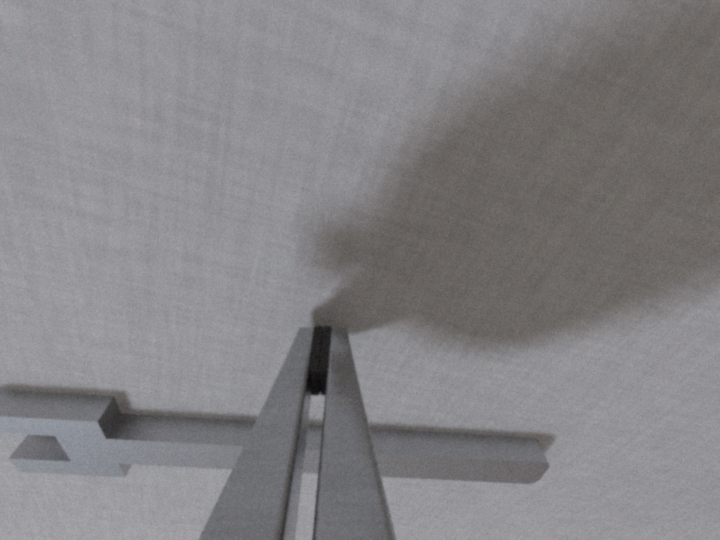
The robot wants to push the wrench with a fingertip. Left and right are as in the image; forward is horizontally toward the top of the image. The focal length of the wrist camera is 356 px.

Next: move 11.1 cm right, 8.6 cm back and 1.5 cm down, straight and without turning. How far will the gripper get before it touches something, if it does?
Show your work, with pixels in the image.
Path of the gripper's tip: (323, 336) to (562, 439)
Height above the table: 0.5 cm to -1.0 cm
After 4.5 cm, a finger hits the table at (427, 387).
Answer: About 4.5 cm
